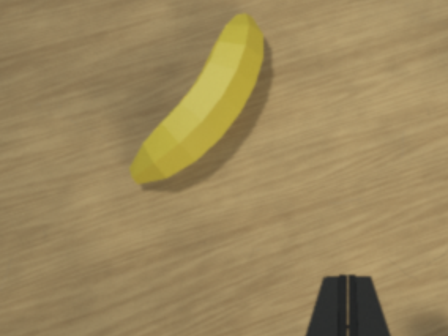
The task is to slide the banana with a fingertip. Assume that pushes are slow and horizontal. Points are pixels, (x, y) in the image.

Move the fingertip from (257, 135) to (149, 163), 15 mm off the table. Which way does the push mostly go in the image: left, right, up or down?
left

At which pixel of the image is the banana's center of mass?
(210, 97)

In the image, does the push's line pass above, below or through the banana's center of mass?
Below it

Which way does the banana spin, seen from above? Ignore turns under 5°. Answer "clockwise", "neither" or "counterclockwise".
clockwise
